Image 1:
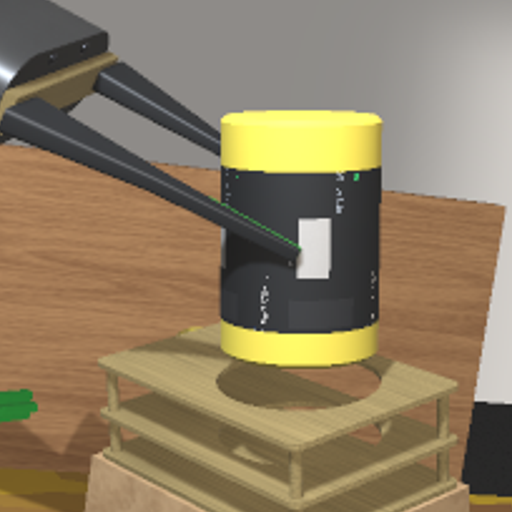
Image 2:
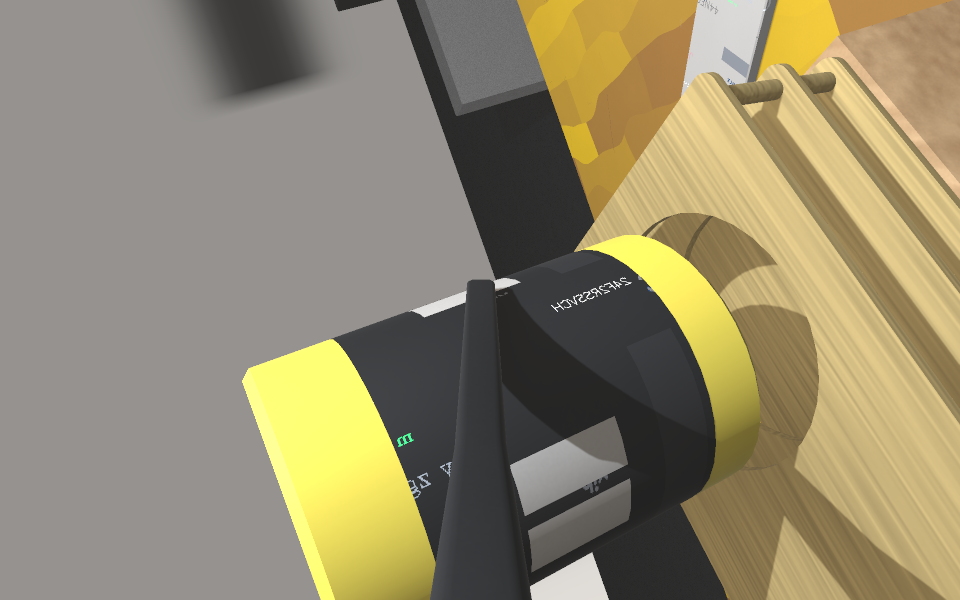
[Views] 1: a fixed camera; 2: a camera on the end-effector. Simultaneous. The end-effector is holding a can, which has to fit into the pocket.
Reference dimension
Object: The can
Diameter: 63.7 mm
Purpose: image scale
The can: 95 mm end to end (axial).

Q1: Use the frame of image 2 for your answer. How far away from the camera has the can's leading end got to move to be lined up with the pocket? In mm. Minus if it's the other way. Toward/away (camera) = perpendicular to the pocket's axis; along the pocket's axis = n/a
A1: -0.3
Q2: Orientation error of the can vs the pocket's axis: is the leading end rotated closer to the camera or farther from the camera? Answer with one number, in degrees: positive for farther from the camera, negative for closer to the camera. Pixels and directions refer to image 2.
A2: -4
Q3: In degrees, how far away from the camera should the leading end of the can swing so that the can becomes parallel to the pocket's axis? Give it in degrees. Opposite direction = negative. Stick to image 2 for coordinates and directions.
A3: 4
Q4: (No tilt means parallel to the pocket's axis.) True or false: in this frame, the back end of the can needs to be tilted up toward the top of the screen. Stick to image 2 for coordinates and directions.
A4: True
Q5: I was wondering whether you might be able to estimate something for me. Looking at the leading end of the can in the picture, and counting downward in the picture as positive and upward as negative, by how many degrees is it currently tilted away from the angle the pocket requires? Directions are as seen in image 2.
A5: -5°
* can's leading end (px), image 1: (298, 351)
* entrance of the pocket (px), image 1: (298, 379)
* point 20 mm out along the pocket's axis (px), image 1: (297, 332)
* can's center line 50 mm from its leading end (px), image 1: (300, 229)
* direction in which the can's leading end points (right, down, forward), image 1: [0.00, 0.99, 0.15]
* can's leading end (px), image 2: (665, 354)
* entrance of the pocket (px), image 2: (703, 342)
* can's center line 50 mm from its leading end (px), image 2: (490, 432)
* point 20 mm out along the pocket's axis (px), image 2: (641, 363)
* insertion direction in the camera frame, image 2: [0.88, -0.22, 0.41]
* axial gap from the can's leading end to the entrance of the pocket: 12.1 mm
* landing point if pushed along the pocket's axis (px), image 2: (702, 342)
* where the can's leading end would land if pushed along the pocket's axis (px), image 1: (299, 379)
